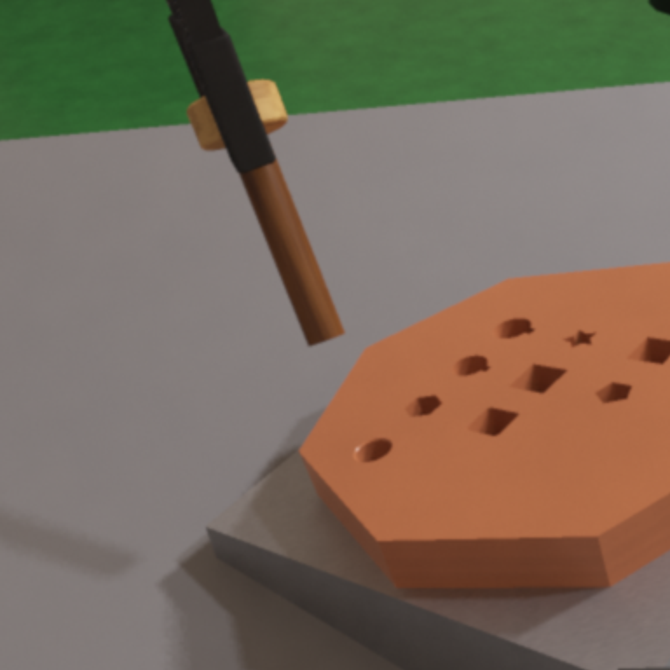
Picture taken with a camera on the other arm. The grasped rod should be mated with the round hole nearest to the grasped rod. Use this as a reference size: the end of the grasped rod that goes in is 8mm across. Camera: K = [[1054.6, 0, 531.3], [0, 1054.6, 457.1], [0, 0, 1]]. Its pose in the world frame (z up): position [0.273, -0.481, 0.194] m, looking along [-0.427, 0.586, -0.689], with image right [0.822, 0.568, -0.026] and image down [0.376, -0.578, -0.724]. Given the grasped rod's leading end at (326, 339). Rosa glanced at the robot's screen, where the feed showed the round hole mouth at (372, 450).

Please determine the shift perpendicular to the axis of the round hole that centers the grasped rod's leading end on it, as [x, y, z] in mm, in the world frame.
[-3.7, 3.6, -0.9]
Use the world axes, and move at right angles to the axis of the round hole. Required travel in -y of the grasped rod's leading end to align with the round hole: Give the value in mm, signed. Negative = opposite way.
-4
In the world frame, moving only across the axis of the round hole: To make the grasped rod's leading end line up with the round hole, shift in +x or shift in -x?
-x
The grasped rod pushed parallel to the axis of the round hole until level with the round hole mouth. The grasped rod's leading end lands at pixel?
(374, 462)
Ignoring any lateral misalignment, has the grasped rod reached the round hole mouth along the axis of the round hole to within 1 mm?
no
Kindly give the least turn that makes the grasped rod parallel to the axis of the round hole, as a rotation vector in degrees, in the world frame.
[12, 19, 3]
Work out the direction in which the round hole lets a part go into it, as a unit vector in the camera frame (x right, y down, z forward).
[0.22, 0.79, 0.57]
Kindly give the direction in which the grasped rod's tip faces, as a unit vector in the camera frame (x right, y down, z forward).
[0.33, 0.92, 0.21]
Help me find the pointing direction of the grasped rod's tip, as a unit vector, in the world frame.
[0.53, -0.22, -0.82]
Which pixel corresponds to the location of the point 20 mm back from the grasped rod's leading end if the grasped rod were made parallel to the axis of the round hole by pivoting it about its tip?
(292, 251)
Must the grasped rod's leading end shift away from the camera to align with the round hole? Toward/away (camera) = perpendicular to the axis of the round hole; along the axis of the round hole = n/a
yes
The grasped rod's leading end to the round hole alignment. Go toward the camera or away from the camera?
away
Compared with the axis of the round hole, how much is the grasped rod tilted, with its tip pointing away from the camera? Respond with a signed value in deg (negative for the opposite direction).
-22.7
